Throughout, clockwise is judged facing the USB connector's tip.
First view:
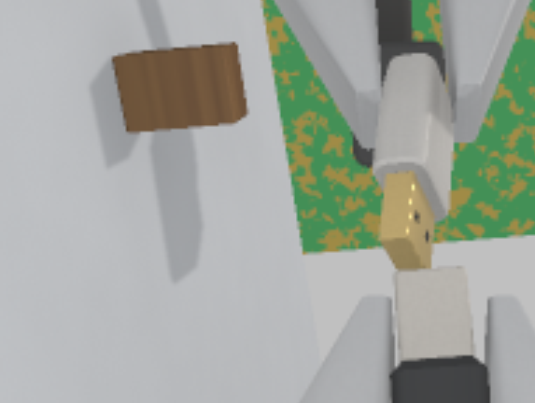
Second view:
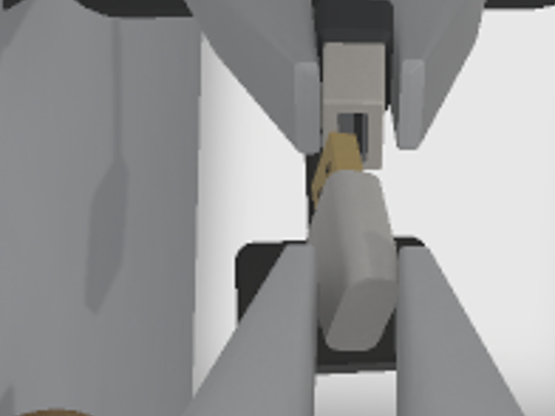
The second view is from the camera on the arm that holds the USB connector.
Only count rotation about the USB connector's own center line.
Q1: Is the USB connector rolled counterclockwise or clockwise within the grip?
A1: Counterclockwise
